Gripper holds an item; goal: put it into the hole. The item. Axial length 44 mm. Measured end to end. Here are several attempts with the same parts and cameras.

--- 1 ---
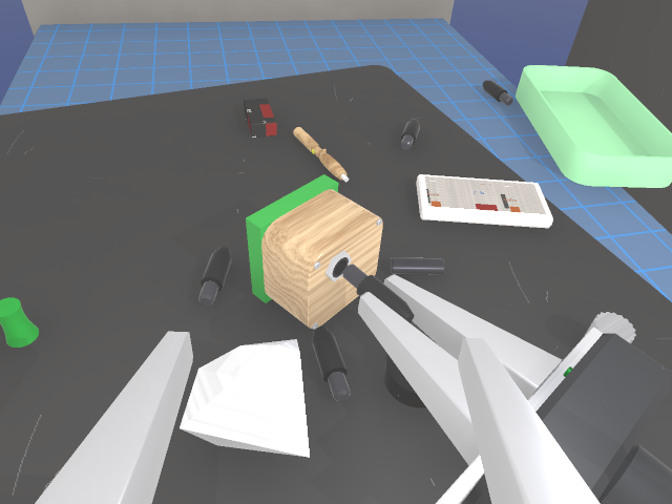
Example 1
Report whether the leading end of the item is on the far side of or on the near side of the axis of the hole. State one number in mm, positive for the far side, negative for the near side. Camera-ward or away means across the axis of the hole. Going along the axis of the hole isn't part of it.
-1
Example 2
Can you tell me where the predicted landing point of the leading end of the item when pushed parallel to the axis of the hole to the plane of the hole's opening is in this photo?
(340, 265)

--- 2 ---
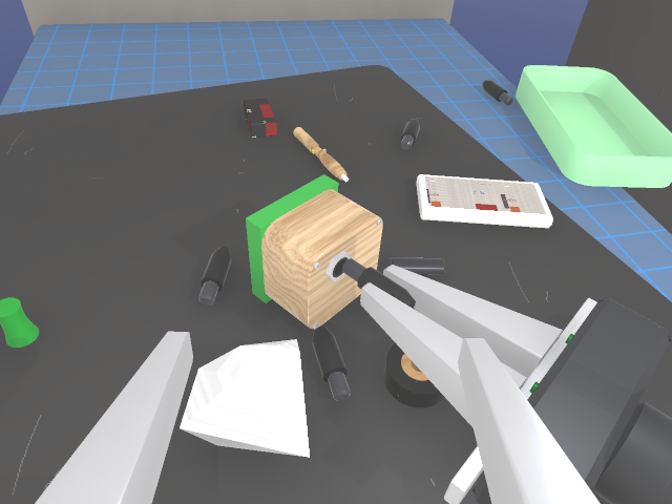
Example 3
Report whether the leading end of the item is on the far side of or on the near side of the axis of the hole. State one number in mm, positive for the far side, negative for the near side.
3
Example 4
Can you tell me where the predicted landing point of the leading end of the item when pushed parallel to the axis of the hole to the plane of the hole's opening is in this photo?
(345, 264)

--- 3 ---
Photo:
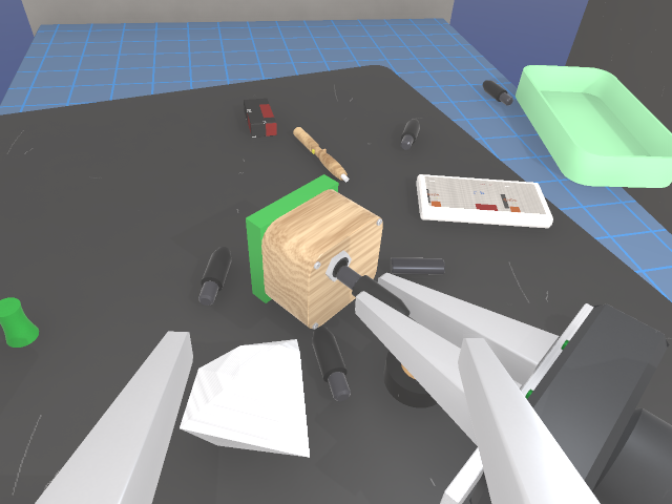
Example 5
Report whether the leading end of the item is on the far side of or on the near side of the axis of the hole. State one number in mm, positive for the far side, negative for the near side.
1
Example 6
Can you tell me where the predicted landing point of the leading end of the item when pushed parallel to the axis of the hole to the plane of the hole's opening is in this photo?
(339, 270)

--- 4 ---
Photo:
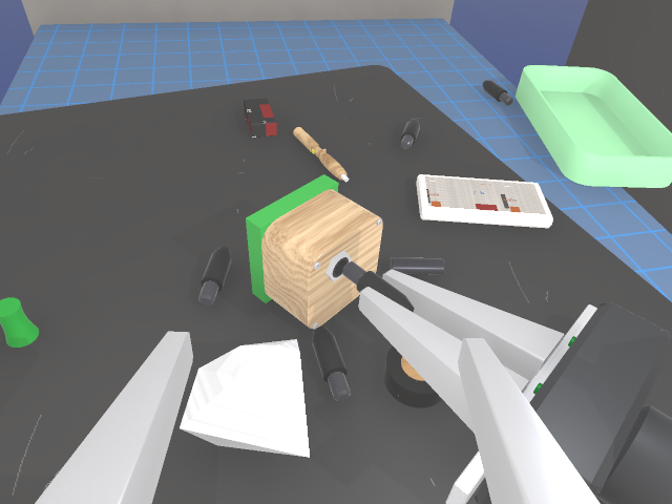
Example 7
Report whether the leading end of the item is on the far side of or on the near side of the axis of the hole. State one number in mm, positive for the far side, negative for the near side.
2
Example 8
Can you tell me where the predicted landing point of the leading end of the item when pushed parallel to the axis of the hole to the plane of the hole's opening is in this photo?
(343, 265)

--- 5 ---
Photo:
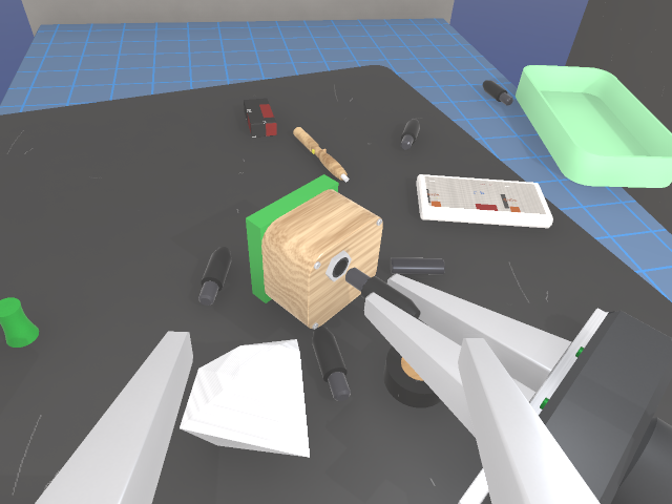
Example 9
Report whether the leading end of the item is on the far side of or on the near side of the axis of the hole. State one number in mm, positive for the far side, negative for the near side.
0
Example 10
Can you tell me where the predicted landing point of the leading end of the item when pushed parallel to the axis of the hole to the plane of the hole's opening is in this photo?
(340, 267)

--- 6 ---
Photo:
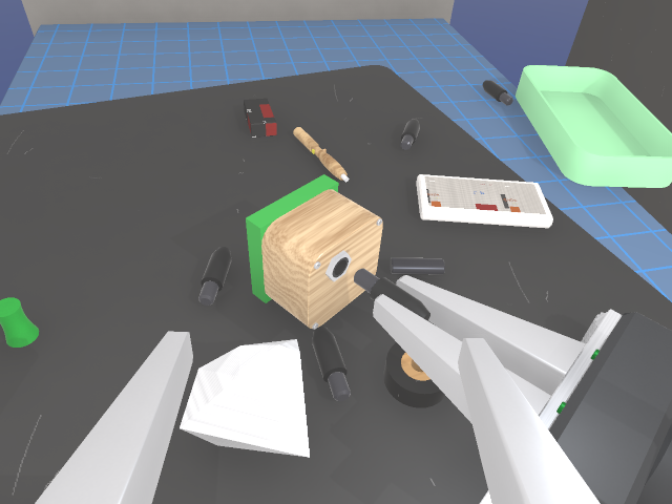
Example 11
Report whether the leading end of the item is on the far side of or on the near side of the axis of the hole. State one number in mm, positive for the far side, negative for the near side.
-2
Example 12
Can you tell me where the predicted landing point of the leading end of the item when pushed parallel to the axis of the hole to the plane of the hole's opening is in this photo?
(341, 263)

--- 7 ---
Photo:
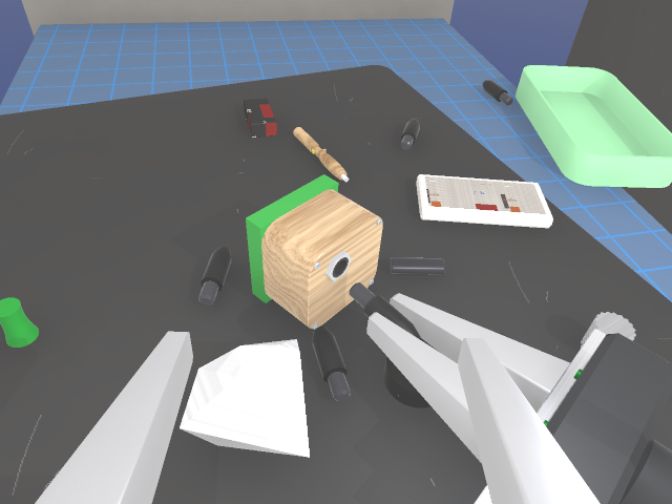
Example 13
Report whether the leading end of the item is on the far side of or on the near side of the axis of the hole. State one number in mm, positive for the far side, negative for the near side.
5
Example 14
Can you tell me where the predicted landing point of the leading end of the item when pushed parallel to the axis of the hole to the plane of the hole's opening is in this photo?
(338, 277)

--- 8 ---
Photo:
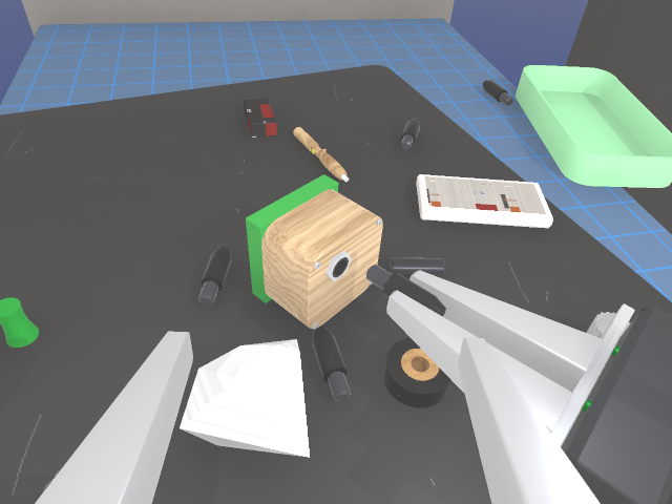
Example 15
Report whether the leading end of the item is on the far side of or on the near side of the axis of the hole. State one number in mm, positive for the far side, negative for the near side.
-4
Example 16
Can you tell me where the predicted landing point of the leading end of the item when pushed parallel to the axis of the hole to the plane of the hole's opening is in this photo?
(345, 254)
